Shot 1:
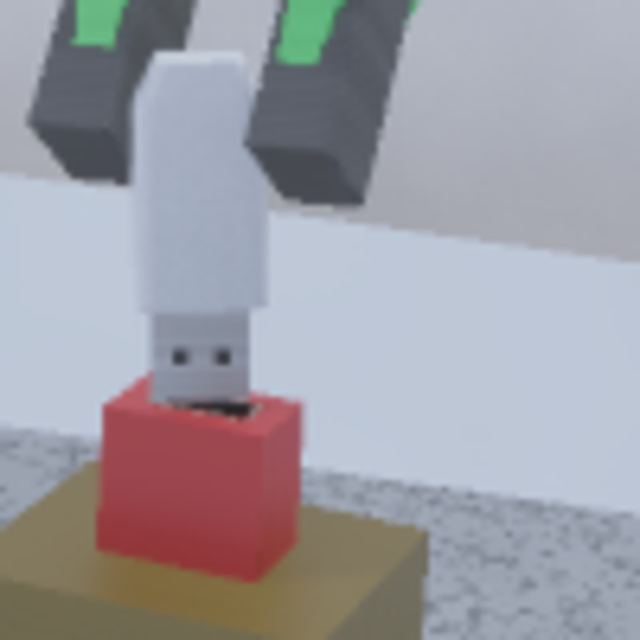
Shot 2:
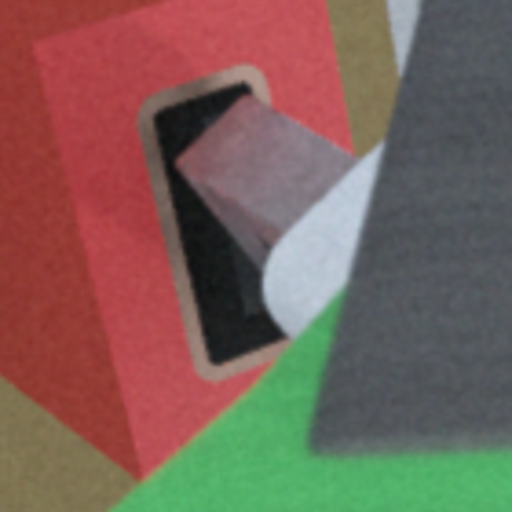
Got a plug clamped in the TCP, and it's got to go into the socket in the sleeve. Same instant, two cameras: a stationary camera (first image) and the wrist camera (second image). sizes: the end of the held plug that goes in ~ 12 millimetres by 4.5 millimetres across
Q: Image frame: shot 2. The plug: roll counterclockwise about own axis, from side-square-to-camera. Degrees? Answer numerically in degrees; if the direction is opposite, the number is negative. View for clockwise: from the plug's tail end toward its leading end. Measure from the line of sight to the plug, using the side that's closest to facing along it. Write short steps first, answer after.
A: Across its leading end, its midline runs from (246, 254) to (317, 184)
Square to the camera, that would run from (255, 261) to (309, 176)
So it's rolled about 16° clockwise
=> -16
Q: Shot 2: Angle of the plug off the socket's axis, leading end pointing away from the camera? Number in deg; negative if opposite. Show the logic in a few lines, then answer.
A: If it were straight, the plug would be seen about 33° from end-on
It's seen about 35° from end-on
Its tail end leans 35 - 33 = 2° away from the camera, so its leading end points toward the camera
=> -2
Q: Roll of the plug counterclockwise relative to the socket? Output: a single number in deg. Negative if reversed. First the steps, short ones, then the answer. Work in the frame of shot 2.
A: Across its leading end, its midline runs from (246, 254) to (317, 184)
Matched to the socket, that would run from (237, 235) to (325, 203)
So it's rolled about 26° counterclockwise
=> +26
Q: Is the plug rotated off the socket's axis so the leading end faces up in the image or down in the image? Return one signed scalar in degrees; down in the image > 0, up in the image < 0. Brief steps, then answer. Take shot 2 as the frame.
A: Leading end at (282, 219)
10 mm back along its center line: (401, 296)
If it were straight, that would be at (399, 283)
The difference has a component of 11.0 px down in the image
At about 23.96 px/mm, that's 11.0 / 23.96 = 0.5 mm
Its tail end leans asin(0.5 / 10) = 3° that way, so its leading end points up in the image
=> -3
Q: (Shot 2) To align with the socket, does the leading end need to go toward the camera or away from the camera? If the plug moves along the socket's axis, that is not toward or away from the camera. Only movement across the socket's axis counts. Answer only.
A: toward
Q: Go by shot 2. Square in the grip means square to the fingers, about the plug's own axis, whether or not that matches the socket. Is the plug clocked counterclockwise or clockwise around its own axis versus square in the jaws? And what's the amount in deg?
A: counterclockwise, 26°
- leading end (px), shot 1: (200, 396)
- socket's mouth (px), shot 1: (204, 403)
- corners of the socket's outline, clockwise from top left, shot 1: (149, 401), (166, 388), (259, 406), (244, 419)
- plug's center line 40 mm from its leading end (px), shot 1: (199, 73)
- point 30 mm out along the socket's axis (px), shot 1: (218, 165)
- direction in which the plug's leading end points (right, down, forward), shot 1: [0.00, 0.99, 0.13]
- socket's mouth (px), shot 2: (229, 226)
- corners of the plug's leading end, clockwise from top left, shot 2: (171, 160), (246, 89), (383, 273), (315, 340)
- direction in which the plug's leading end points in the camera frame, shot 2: [-0.61, -0.43, 0.66]
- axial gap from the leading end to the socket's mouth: 1.6 mm
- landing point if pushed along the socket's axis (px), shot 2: (265, 210)
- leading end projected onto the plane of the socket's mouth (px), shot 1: (199, 408)
